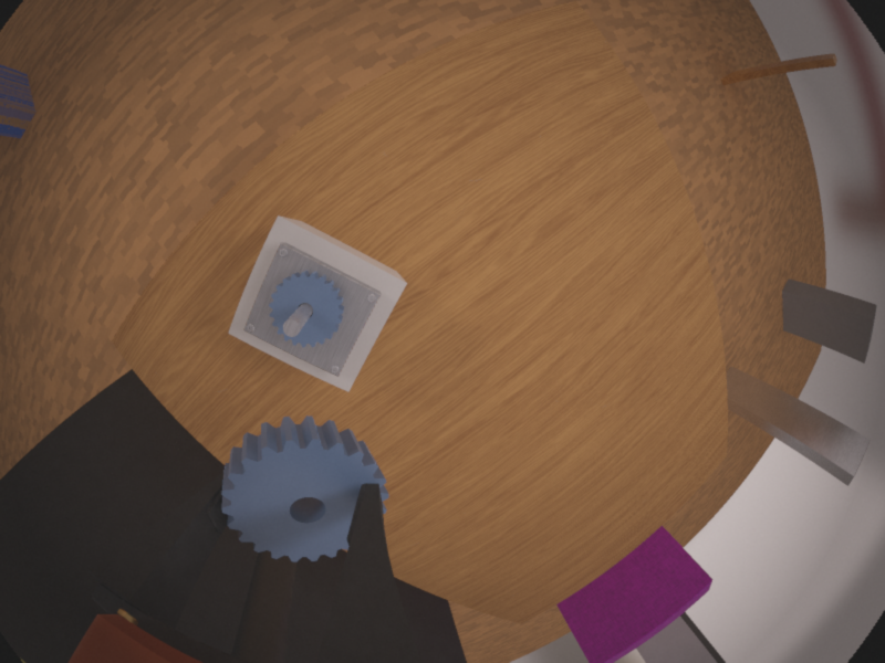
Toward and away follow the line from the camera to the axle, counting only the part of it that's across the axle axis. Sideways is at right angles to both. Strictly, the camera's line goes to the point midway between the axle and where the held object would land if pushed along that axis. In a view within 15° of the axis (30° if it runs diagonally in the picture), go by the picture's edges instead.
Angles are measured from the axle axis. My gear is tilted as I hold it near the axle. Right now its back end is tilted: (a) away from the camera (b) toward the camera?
b
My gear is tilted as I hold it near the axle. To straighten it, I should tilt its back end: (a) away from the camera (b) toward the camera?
a
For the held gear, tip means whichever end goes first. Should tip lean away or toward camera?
toward
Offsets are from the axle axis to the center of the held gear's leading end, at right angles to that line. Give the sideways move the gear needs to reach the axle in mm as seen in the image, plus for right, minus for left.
-30.5 mm
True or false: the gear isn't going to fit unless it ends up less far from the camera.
True
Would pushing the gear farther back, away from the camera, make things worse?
Yes
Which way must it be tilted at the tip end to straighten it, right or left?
right
